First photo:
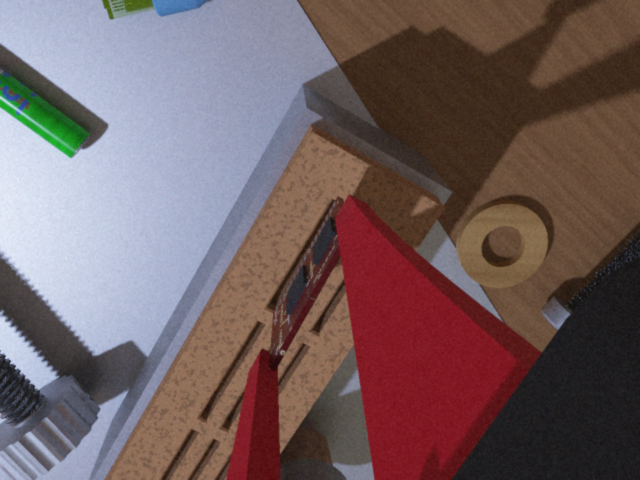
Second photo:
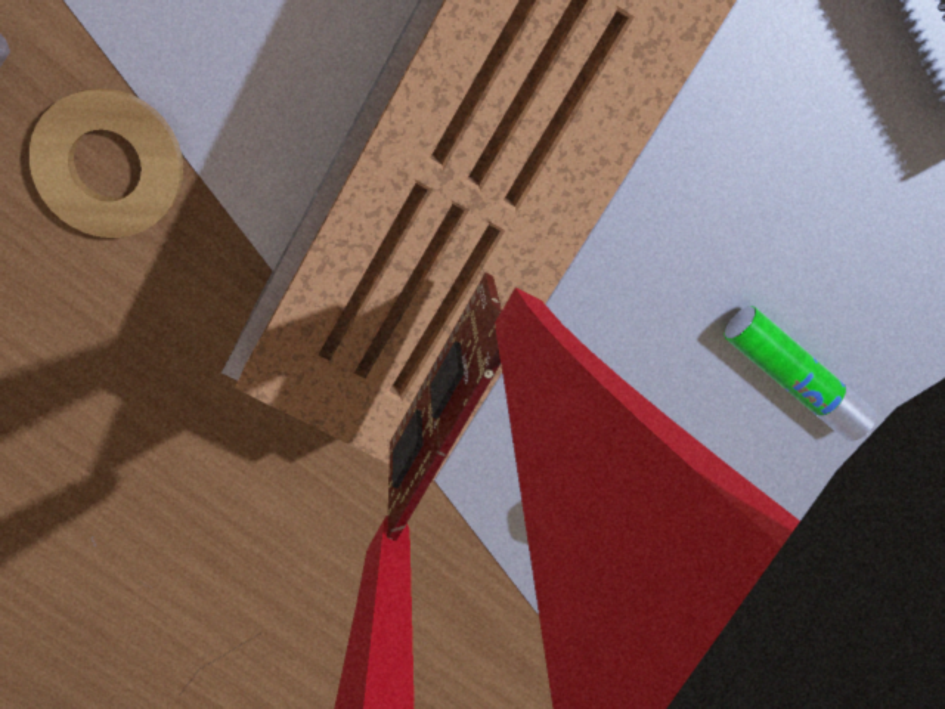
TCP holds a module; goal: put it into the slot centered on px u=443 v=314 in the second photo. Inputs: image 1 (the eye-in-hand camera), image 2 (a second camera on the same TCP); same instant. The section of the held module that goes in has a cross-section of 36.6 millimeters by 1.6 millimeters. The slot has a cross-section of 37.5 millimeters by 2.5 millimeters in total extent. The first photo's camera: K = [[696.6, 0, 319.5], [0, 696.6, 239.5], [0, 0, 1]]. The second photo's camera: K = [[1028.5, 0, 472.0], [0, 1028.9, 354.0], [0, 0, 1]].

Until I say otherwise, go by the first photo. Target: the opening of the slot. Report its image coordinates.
(302, 257)
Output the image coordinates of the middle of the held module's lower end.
(307, 257)
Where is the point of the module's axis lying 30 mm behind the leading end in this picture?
(309, 301)
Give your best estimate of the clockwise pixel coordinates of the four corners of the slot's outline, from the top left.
(333, 199), (341, 204), (274, 311), (266, 308)
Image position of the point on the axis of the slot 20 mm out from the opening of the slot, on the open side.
(304, 286)
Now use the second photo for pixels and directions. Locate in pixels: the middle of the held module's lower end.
(439, 361)
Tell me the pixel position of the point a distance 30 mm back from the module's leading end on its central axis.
(446, 441)
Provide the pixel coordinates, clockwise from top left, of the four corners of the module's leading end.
(485, 271), (493, 275), (397, 444), (389, 441)
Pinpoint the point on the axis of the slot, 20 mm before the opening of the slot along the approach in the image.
(445, 351)
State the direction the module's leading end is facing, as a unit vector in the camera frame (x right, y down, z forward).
[-0.06, -0.40, 0.92]
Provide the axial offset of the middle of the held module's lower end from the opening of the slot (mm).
11.7 mm
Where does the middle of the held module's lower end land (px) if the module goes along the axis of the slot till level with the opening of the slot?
(438, 338)
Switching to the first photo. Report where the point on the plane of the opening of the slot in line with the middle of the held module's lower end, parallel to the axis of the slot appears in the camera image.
(305, 241)
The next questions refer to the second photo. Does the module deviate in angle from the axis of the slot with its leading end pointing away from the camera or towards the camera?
Towards
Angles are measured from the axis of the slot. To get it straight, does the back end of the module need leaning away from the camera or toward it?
Toward the camera
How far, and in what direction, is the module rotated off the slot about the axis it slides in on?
2 degrees counterclockwise
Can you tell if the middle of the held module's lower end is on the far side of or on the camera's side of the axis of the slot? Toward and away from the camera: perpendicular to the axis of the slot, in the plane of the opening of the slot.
Far side
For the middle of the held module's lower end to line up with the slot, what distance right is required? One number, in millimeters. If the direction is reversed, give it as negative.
1.1
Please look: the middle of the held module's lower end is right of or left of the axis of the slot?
Left
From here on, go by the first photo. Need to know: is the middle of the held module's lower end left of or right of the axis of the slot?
Right
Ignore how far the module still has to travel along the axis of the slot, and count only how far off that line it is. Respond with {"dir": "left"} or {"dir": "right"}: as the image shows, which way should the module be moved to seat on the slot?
{"dir": "left"}
